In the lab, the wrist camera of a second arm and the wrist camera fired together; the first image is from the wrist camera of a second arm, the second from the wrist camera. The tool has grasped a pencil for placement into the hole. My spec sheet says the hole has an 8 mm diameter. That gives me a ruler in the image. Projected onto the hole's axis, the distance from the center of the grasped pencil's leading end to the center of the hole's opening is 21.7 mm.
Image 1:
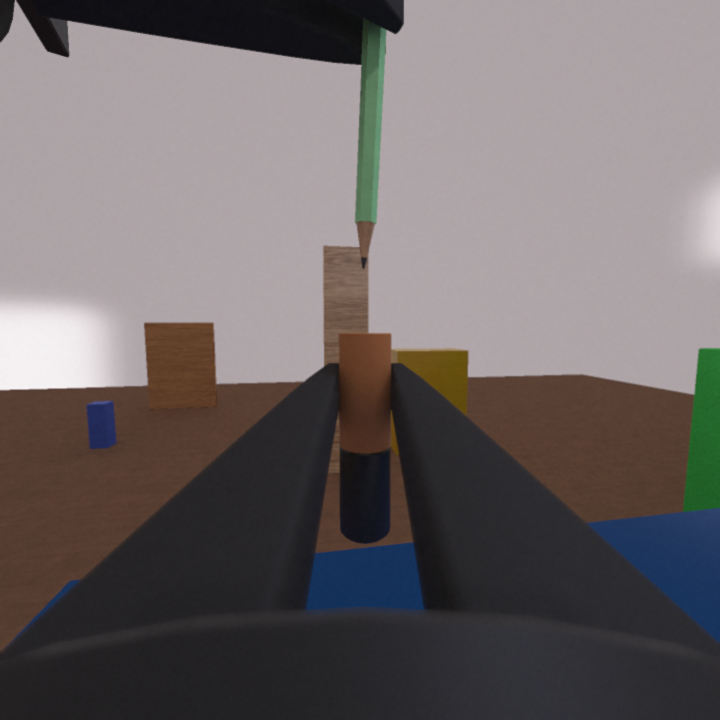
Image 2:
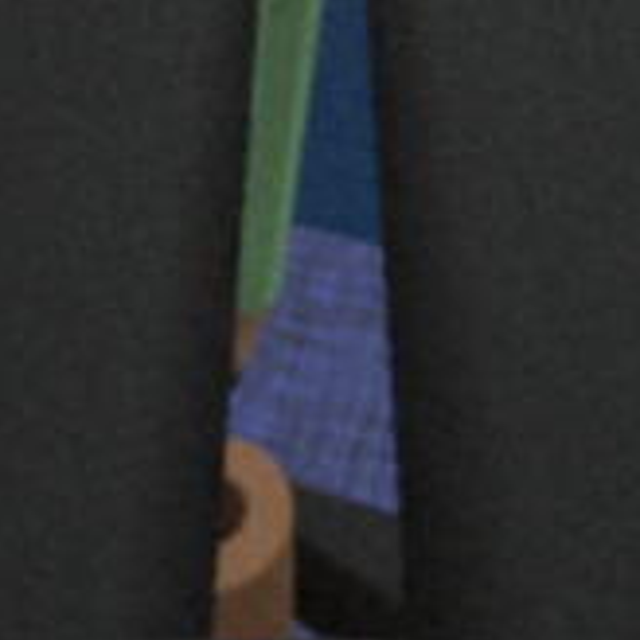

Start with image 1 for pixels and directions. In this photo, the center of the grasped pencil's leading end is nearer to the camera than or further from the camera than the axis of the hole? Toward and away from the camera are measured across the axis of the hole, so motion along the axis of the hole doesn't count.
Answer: Nearer

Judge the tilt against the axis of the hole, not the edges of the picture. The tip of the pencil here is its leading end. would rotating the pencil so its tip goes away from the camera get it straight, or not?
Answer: no

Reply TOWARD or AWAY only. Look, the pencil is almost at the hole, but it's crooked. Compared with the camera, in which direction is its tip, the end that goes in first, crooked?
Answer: AWAY

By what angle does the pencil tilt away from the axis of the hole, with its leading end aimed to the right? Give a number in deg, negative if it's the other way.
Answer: -3

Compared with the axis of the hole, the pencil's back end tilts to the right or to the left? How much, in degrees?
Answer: 3° right
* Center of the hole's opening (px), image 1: (365, 332)
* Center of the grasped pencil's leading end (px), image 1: (363, 268)
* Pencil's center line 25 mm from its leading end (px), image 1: (367, 189)
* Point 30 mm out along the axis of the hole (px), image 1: (365, 246)
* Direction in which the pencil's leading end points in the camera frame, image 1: [-0.05, 0.98, 0.17]
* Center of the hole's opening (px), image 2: (213, 508)
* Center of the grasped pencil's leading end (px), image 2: (233, 387)
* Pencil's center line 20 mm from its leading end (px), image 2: (252, 248)
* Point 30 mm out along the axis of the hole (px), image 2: (207, 315)
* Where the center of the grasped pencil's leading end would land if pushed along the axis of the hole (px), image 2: (237, 525)
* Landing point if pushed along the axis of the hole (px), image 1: (363, 332)

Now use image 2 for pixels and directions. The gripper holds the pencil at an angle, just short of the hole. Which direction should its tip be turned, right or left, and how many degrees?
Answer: Right, 7 degrees

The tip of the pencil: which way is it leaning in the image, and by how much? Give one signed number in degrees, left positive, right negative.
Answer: 7°

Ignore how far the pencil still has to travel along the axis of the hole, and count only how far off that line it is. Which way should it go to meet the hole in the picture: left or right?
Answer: Left

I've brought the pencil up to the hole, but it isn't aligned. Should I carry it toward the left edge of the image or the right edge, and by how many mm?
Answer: The left edge, 2.7 mm

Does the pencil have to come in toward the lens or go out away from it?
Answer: out

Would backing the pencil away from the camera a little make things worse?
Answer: No
